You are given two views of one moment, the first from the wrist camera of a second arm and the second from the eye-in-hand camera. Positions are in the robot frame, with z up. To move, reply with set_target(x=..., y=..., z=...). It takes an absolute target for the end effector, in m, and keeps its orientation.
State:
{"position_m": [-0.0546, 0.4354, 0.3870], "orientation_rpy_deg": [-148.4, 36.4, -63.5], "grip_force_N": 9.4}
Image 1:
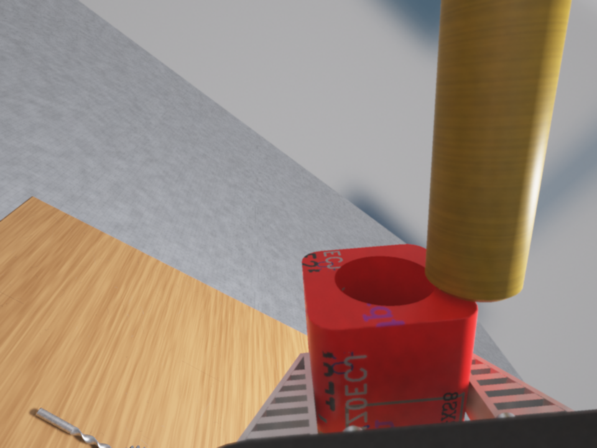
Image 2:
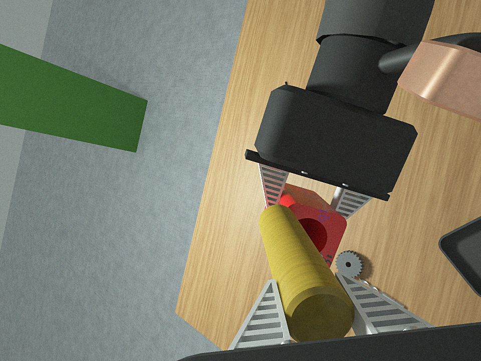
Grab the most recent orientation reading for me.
[-148.4, 36.4, -63.5]
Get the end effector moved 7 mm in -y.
set_target(x=-0.0546, y=0.4284, z=0.3870)
